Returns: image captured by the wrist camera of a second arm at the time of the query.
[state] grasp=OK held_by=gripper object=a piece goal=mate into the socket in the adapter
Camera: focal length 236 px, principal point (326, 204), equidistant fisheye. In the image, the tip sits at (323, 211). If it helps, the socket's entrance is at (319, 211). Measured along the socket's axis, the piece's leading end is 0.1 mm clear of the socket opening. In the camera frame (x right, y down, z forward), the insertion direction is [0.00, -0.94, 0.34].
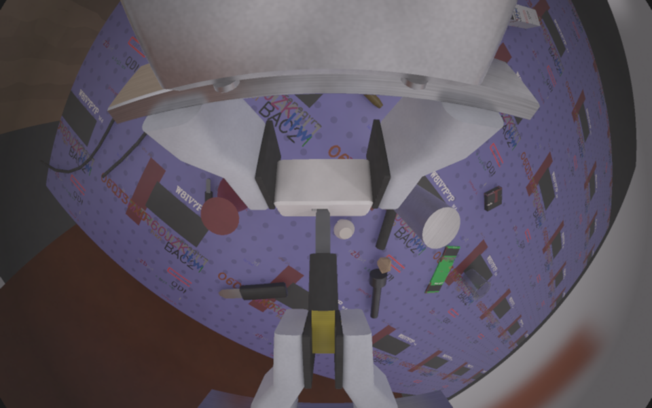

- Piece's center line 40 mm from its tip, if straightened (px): (323, 328)
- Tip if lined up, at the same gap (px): (319, 211)
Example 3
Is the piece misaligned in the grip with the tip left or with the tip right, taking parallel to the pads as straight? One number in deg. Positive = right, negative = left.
0
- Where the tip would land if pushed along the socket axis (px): (323, 210)
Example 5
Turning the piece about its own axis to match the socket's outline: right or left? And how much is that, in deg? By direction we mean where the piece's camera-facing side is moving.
Unclear from this view: probably between 10° left and 24° right. I'd look again from closer, or from another side.
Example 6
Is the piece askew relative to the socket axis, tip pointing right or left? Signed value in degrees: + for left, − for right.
0
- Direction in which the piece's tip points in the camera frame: [0.00, -0.94, 0.34]
